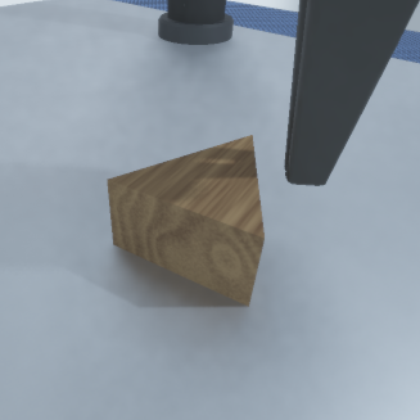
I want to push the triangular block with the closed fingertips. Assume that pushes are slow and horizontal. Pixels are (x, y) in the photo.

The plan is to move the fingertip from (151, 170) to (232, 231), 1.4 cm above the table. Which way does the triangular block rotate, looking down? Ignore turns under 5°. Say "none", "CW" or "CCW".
CW
